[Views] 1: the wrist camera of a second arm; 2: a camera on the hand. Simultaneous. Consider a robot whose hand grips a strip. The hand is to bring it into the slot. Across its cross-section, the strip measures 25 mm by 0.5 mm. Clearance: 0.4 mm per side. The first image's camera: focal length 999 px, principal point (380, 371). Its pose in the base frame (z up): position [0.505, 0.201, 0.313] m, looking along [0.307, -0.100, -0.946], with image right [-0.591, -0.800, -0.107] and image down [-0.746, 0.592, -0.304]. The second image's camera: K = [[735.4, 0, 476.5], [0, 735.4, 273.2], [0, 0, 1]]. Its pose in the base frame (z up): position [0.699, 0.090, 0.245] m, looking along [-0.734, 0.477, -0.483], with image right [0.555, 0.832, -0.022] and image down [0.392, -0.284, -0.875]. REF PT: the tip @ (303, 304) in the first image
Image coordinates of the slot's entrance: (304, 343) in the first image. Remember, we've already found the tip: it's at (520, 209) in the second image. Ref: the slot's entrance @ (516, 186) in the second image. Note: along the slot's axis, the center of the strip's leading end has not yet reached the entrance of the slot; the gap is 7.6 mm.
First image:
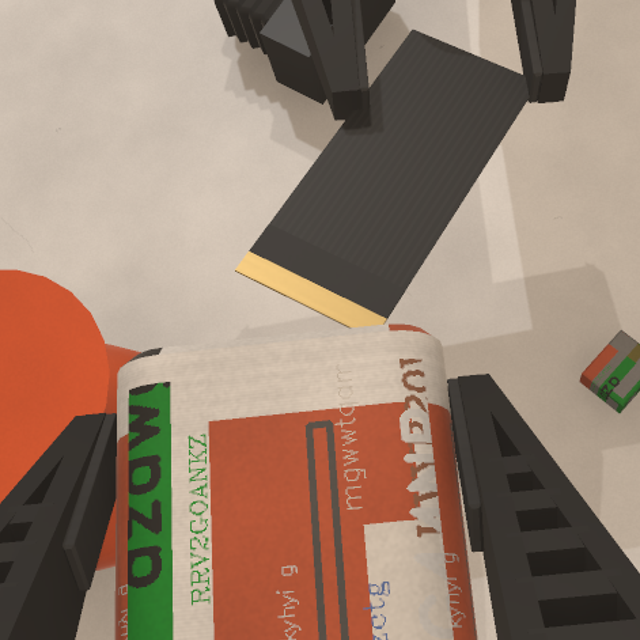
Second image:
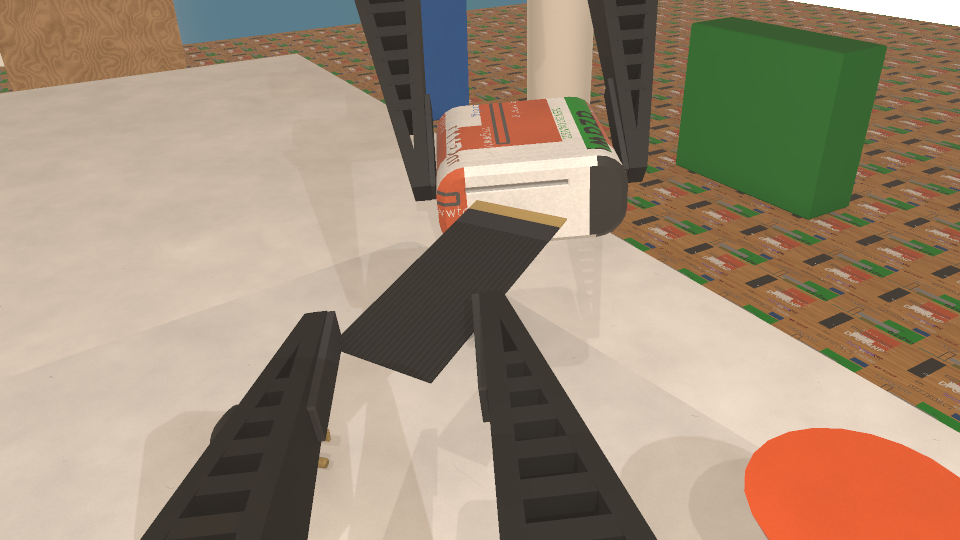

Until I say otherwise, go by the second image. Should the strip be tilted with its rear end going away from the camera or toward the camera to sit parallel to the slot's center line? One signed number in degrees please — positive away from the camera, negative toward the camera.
-1
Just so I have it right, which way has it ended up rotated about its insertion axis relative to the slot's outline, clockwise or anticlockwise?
Anticlockwise
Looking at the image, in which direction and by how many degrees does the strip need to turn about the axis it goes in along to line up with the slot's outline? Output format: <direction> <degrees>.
clockwise 2
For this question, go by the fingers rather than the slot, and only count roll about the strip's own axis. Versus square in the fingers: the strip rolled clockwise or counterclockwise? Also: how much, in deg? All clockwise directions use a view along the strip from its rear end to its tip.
2 degrees counterclockwise
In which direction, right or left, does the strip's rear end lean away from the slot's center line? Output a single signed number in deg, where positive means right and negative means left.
-35
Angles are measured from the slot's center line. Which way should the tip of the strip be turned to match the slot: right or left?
Left
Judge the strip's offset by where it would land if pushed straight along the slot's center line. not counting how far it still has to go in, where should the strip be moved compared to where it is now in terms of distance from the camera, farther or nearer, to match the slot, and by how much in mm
nearer, 3 mm
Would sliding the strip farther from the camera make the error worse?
Yes
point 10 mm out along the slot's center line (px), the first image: (300, 283)
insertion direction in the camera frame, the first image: [0.09, 0.93, -0.37]
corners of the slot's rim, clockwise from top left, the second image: (465, 188), (568, 179), (568, 184), (465, 193)
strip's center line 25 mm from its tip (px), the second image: (467, 267)
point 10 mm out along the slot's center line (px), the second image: (520, 204)
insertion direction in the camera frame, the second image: [-0.05, -0.53, 0.85]
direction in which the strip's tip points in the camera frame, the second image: [0.51, -0.57, 0.64]
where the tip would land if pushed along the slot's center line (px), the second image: (517, 195)
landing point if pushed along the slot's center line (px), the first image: (306, 349)
